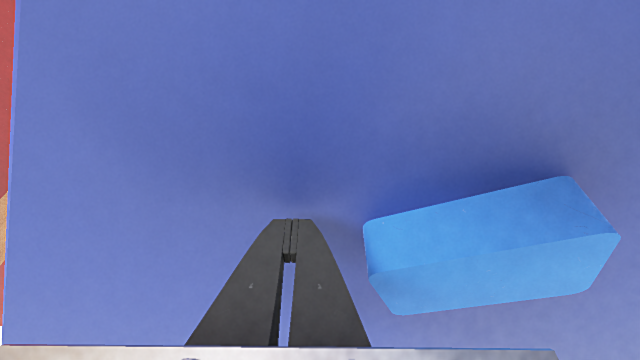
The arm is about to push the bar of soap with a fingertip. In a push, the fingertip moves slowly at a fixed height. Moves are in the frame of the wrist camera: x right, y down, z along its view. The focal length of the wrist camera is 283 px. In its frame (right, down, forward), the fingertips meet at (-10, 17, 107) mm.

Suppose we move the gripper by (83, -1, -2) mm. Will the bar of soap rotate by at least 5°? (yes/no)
yes

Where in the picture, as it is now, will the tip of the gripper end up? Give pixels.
(514, 222)

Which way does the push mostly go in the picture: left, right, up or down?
right

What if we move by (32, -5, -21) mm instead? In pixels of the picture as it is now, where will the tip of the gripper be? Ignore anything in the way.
(392, 218)

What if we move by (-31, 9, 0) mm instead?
(211, 246)

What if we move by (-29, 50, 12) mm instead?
(226, 338)
